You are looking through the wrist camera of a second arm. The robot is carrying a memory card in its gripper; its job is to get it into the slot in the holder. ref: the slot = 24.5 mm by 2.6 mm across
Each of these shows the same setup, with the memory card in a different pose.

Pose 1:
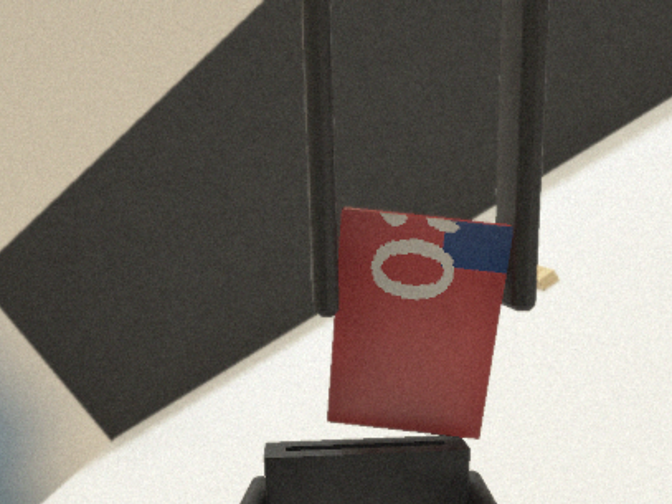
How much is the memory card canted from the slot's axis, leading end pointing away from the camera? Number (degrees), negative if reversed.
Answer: 8
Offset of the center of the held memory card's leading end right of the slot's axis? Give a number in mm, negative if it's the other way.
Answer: 5.8
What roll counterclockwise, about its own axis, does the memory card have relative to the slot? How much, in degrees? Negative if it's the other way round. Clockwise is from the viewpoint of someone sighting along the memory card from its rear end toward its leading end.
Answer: -9
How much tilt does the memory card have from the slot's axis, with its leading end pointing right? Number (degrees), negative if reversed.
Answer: -6
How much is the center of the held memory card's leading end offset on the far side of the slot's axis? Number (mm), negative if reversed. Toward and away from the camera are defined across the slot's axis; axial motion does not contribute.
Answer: 3.7
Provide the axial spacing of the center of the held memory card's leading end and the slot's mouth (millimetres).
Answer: 1.6

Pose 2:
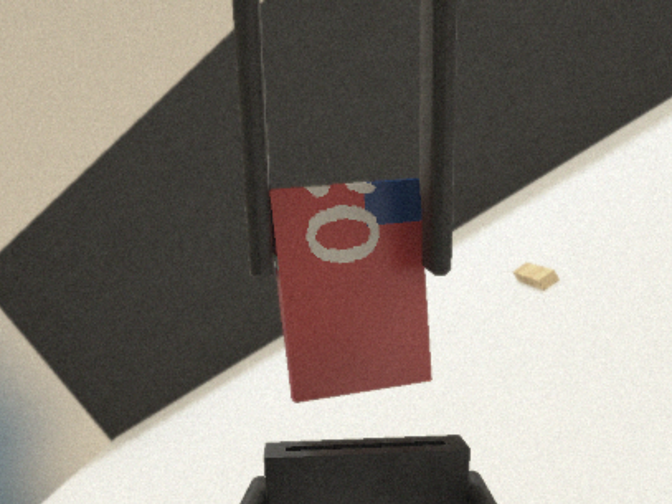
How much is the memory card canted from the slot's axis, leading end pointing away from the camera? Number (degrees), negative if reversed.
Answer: 0
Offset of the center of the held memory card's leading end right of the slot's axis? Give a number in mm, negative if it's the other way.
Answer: -0.2
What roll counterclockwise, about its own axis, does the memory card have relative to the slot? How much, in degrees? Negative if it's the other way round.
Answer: 16
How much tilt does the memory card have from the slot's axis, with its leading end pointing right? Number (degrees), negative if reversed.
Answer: 4
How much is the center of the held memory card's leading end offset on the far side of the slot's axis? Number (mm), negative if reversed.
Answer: 11.6
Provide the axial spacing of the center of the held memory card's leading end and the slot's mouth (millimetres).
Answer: 6.1

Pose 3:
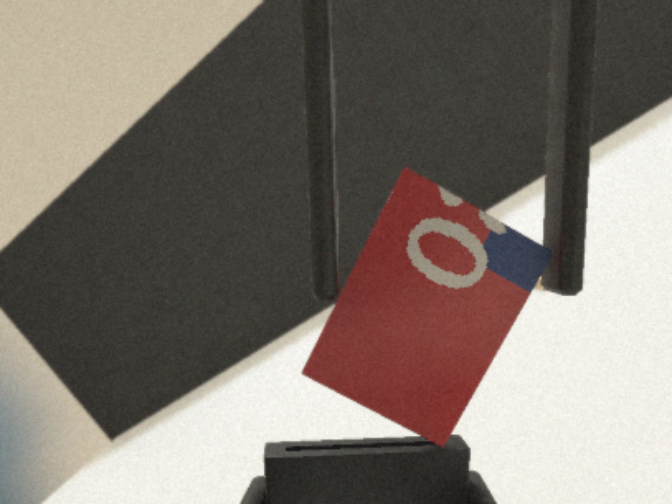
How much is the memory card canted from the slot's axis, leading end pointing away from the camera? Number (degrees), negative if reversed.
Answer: -2
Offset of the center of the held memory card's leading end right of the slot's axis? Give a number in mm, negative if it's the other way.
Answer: 1.2
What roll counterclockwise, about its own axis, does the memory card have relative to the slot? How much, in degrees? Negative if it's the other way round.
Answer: -5
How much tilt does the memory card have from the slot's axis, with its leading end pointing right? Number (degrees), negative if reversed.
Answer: -29
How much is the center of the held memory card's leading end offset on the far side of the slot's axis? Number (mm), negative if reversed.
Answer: -1.4
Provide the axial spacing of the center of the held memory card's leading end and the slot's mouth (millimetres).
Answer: 5.9

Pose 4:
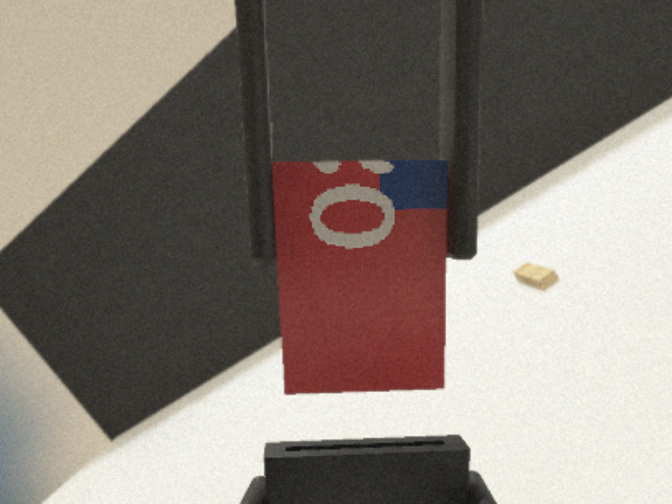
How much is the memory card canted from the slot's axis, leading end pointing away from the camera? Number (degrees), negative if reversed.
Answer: 0
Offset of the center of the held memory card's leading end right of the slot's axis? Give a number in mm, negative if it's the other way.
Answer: 0.0
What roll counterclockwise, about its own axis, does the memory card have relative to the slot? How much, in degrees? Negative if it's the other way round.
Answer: 0
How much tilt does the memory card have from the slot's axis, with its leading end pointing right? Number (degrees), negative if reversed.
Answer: 0
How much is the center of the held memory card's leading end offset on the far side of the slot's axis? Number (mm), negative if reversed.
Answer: 0.0
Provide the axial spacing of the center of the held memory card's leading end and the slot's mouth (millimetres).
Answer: 8.5

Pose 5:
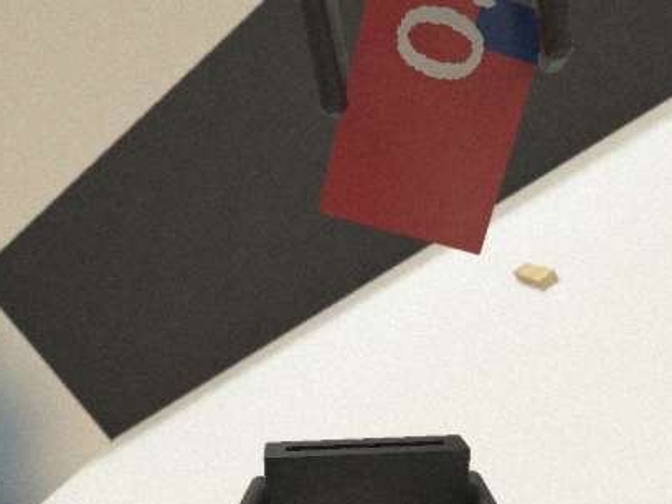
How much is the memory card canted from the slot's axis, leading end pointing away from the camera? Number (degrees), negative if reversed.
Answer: -1
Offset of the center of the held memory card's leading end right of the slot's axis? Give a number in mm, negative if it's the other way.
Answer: 5.5
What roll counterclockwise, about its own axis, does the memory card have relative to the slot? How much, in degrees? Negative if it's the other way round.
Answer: -2
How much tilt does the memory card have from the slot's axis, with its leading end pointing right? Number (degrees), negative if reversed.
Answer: -16
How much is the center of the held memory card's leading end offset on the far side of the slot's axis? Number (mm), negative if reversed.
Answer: 2.2
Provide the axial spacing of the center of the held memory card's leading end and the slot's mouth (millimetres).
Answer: 30.9

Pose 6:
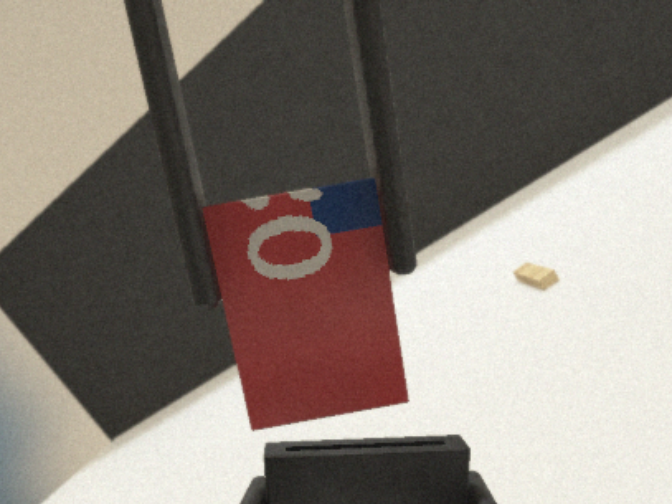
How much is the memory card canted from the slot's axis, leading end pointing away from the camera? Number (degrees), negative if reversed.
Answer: 0
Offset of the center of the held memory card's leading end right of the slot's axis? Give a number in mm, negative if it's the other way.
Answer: -5.2
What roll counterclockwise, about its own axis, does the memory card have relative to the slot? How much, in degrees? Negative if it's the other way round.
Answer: 0
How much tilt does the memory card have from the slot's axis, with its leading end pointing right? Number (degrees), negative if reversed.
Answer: 8
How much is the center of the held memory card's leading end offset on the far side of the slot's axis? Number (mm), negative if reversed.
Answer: -0.6
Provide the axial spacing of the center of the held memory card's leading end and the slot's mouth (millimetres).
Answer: 5.0

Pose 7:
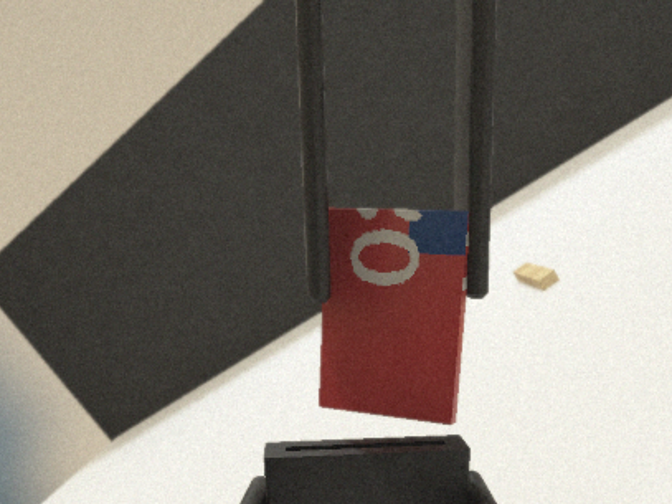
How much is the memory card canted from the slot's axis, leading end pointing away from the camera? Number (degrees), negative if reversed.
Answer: -4
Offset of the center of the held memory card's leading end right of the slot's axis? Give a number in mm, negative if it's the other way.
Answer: 3.1
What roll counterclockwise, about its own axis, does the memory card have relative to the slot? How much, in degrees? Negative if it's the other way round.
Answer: -31
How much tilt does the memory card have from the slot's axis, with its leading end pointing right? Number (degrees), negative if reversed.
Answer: -4
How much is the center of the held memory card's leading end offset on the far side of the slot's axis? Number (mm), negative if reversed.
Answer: 10.0
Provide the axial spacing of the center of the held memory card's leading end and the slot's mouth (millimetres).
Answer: 2.4

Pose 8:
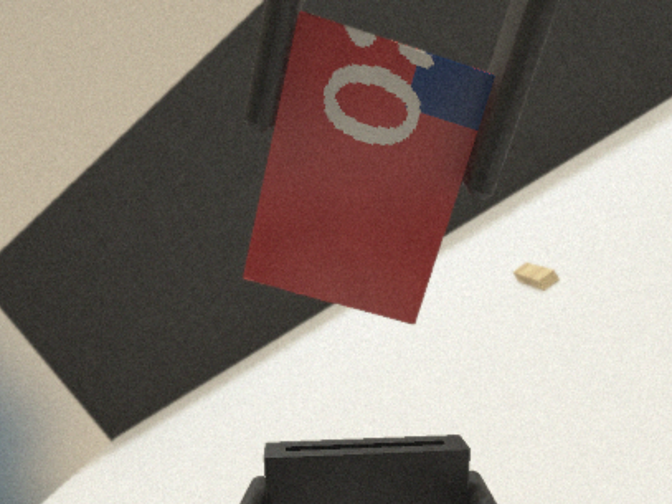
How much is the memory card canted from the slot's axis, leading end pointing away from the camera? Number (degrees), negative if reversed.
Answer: 11
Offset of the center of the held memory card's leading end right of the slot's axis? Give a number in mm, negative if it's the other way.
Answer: -4.6
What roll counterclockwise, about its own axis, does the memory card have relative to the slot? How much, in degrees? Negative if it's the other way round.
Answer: -2
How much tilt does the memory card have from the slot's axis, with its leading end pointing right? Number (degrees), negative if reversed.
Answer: -17
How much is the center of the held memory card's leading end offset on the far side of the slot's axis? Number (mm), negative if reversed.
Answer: -7.4
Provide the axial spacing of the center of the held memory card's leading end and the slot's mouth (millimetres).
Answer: 22.6
